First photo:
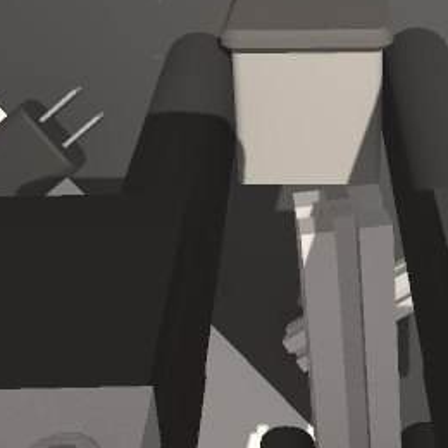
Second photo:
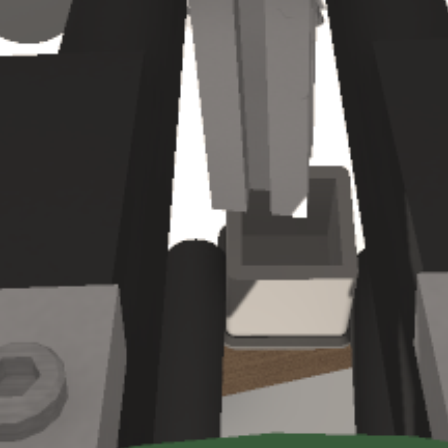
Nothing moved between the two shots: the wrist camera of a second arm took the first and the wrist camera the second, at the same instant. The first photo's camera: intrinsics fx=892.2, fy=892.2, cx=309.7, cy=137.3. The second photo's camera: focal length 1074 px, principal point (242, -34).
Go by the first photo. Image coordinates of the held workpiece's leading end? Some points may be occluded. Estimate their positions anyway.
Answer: (340, 208)
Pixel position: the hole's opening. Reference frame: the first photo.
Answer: (310, 153)
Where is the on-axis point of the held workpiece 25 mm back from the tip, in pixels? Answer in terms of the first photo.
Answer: (348, 330)
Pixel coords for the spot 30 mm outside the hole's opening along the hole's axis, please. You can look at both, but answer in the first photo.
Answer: (313, 307)
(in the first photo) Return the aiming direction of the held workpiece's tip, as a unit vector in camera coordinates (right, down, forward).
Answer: [-0.07, -0.91, -0.40]
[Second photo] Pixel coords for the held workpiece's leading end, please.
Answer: (263, 172)
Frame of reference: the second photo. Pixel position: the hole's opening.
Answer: (290, 220)
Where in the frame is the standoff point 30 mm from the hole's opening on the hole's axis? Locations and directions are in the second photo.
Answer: (300, 117)
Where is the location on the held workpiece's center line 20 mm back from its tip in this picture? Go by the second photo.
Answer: (261, 101)
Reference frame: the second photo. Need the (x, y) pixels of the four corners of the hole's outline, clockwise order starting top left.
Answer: (241, 178), (335, 178), (342, 265), (242, 265)
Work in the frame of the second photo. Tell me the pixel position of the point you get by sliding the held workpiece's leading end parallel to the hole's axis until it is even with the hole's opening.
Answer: (261, 208)
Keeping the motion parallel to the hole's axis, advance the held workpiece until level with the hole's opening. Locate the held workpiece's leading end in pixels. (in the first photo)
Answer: (340, 147)
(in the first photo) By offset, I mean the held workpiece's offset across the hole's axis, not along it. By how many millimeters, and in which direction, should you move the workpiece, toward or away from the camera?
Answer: 2.2 mm toward the camera
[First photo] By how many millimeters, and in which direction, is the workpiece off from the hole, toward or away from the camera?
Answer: 2.2 mm away from the camera
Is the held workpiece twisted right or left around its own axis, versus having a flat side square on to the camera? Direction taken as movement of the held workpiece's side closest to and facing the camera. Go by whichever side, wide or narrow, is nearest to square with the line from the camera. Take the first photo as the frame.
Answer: Right
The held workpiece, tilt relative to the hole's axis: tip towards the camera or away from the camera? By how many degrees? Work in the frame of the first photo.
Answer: 1° away
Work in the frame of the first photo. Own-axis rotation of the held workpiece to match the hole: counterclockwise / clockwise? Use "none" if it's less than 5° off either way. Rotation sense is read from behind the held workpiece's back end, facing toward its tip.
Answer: Counterclockwise
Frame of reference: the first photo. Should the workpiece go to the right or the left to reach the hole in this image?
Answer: The left
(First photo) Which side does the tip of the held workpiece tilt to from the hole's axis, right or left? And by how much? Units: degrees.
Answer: 3° left
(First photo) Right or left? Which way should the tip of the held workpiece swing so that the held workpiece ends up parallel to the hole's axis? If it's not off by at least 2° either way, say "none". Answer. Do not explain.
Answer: Right
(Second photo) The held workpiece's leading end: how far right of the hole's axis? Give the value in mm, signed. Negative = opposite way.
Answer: -5.0
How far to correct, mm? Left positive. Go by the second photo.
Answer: -5.0 mm
